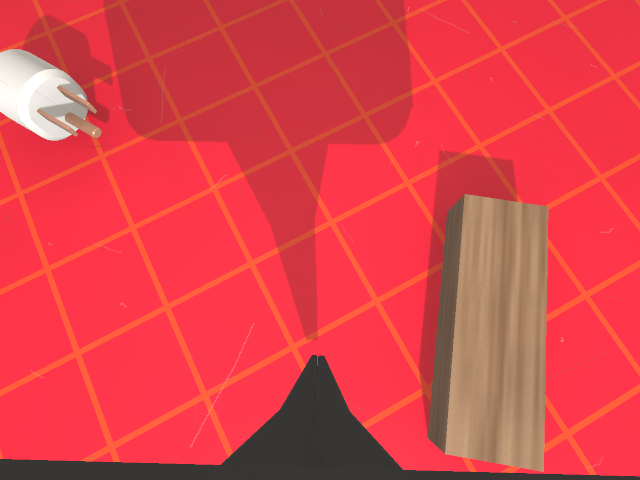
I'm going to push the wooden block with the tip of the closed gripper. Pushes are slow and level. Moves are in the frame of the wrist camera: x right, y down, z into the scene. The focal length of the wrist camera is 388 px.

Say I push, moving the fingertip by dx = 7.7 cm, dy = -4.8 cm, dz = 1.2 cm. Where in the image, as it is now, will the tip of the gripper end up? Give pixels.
[510, 241]

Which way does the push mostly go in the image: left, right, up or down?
right

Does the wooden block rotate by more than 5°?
Yes.
